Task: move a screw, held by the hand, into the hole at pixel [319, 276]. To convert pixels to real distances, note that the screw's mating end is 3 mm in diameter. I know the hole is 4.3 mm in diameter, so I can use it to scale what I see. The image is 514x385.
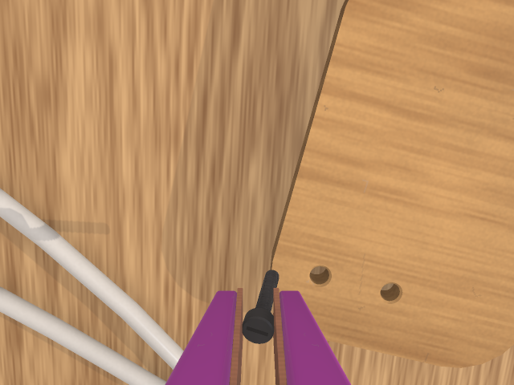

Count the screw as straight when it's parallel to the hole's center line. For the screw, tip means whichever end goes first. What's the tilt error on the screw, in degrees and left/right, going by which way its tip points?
10° right

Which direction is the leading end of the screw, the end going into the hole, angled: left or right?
right

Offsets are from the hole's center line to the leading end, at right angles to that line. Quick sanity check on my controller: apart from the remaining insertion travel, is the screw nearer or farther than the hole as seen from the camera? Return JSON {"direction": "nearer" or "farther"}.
{"direction": "nearer"}

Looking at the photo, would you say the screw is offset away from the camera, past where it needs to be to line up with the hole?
No

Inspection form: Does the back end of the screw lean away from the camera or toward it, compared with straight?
The back end leans 4° away from the camera.

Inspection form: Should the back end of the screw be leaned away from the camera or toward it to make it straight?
The back end should be leaned 4° toward the camera.

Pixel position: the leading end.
[272, 275]

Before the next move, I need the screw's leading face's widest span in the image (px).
14 px

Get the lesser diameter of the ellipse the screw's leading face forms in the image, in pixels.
12 px

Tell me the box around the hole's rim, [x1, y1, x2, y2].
[309, 267, 329, 285]

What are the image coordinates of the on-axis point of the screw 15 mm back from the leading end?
[260, 317]

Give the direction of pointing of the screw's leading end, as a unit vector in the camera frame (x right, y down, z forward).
[0.16, -0.35, 0.92]

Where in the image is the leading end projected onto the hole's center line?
[322, 288]

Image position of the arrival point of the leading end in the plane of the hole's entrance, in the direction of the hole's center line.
[271, 264]
